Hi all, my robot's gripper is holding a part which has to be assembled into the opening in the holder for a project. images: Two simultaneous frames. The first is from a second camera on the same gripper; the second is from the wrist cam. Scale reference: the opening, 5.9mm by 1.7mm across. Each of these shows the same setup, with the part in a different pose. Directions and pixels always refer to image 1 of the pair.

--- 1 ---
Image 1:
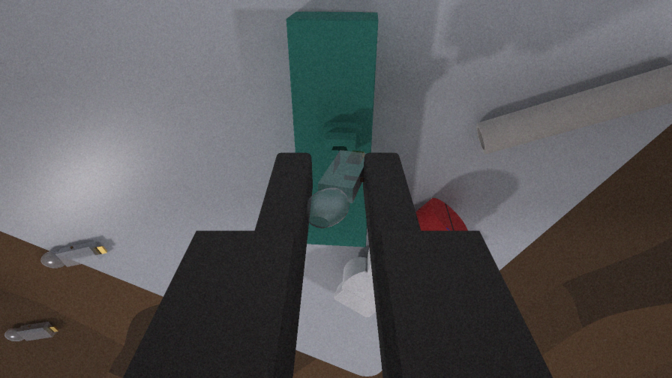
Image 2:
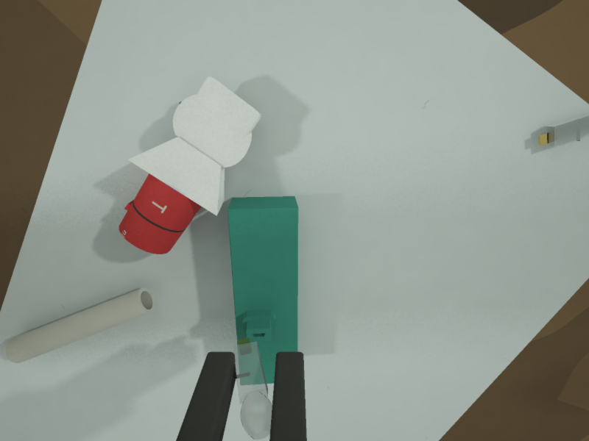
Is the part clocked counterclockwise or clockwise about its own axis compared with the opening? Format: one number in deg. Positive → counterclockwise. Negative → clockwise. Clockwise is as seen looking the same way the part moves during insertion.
0

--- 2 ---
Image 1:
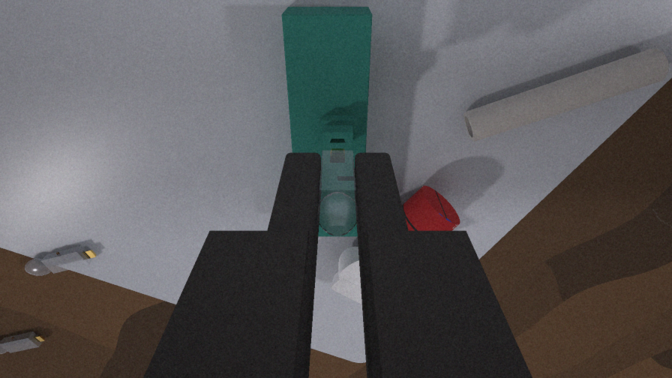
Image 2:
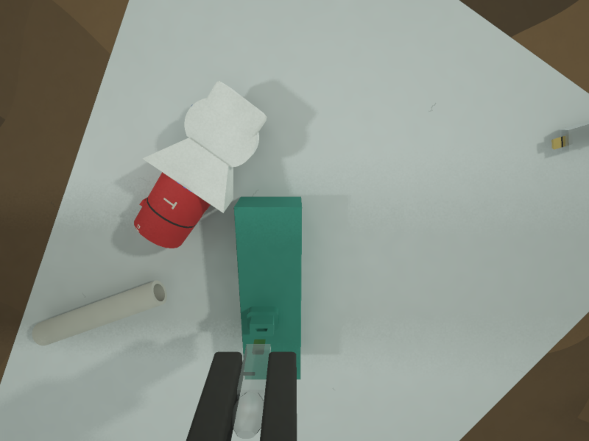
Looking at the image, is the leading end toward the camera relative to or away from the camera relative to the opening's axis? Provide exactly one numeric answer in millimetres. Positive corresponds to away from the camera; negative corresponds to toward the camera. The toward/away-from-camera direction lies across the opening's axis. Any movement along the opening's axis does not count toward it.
0.0
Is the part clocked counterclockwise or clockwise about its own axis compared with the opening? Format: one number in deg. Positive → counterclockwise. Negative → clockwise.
0

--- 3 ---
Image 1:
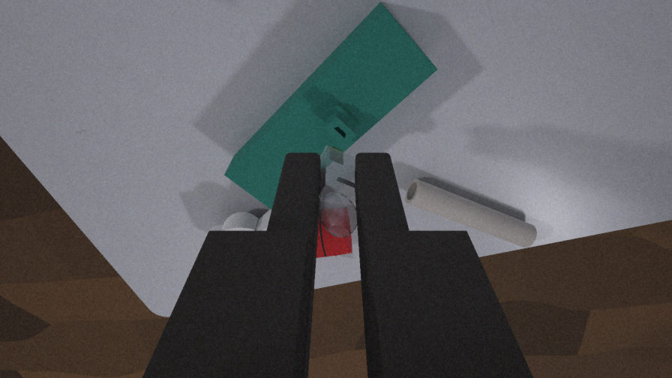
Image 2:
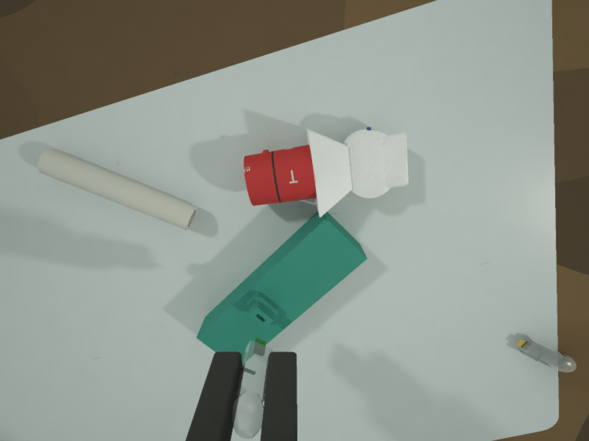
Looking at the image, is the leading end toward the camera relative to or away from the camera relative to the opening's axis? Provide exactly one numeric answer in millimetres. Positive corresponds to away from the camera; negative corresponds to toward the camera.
-0.4
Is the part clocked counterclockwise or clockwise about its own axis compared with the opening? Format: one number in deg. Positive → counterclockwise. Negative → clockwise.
19
